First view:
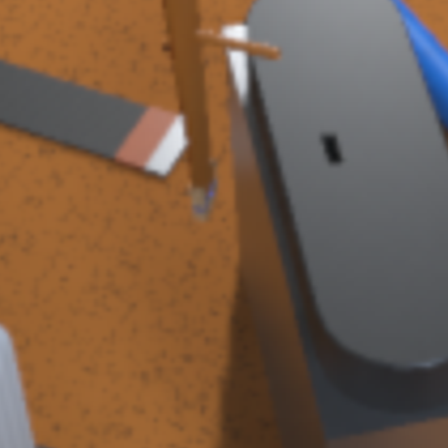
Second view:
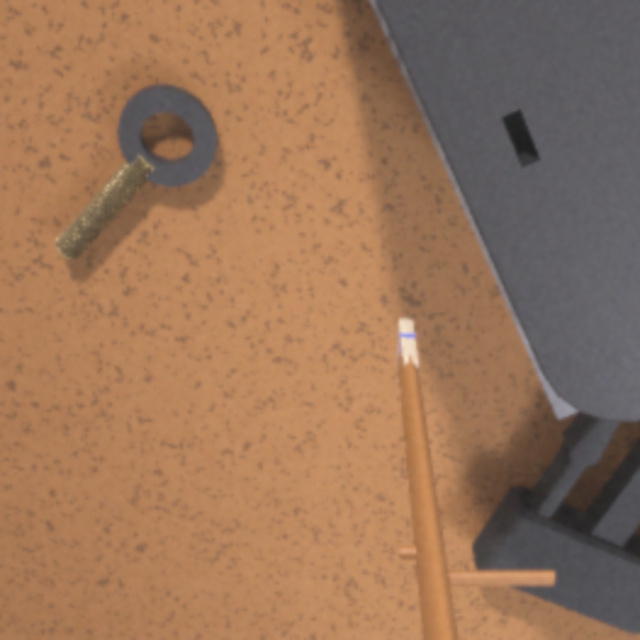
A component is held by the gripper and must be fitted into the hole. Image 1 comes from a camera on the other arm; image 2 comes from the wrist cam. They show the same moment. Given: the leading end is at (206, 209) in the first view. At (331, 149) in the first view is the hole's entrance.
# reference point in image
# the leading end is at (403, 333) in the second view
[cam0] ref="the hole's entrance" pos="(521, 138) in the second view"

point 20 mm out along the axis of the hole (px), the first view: (331, 38)
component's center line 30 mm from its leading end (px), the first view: (188, 59)
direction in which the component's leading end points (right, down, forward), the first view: [-0.04, 0.57, 0.82]
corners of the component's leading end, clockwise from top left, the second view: (399, 318), (409, 318), (407, 347), (397, 347)
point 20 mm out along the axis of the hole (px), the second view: (547, 226)
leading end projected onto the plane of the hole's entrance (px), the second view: (401, 308)
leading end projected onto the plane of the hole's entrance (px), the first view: (208, 236)
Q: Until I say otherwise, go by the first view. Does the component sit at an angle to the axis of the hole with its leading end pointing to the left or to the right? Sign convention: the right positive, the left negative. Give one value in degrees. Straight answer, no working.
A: 1
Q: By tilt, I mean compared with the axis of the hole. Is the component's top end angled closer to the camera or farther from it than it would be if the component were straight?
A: It's angled closer to the camera.
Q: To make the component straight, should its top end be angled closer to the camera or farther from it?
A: It should be angled farther from the camera.
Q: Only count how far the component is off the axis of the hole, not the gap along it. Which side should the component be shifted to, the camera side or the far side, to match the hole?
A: The far side, 13.8 mm.
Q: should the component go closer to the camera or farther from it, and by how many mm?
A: farther from the camera, 13.8 mm
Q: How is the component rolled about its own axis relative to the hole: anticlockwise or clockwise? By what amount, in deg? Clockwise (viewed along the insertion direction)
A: clockwise, 28 degrees
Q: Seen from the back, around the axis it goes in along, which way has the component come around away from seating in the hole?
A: Clockwise
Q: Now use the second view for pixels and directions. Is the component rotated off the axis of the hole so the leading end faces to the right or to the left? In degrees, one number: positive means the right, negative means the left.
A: 0
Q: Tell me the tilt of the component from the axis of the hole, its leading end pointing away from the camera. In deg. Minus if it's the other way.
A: -8
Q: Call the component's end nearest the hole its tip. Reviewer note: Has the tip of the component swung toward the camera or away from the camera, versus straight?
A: The tip has swung 8° toward the camera.
